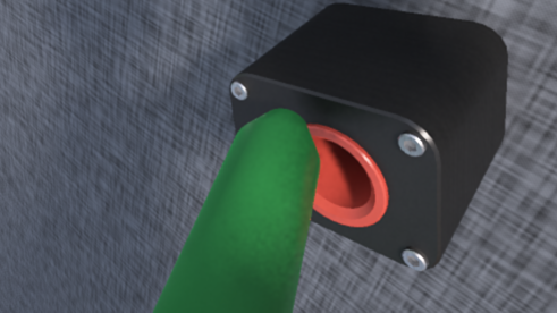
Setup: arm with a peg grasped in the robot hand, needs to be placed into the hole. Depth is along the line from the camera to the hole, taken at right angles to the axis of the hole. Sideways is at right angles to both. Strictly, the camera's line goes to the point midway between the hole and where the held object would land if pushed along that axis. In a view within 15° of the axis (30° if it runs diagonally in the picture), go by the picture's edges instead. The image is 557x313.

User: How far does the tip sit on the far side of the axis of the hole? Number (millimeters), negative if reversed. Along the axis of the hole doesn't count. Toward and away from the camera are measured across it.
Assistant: -8.4
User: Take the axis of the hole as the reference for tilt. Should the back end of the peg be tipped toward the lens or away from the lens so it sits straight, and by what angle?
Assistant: Away from the lens, 16.9°
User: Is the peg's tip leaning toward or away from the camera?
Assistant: It's leaning away from the camera.
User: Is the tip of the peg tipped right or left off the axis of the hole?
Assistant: Left
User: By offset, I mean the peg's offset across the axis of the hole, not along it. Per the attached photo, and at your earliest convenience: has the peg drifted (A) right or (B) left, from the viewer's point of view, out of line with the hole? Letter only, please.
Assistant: B
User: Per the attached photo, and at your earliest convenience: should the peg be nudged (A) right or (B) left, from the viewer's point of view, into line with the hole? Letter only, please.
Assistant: A
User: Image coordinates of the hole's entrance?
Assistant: [328, 177]
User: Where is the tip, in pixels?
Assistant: [284, 129]
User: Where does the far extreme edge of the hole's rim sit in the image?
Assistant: [311, 194]
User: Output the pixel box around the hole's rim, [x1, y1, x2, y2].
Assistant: [293, 141, 367, 212]
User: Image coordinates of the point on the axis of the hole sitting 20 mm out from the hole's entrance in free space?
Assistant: [287, 226]
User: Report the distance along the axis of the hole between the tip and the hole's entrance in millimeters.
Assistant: 6.0 mm
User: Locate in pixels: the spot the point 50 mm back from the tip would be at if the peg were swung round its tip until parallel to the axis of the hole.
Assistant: [143, 264]
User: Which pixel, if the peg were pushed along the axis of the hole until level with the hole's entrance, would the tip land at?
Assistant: [296, 117]
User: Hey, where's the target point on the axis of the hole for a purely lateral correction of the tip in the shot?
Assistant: [317, 191]
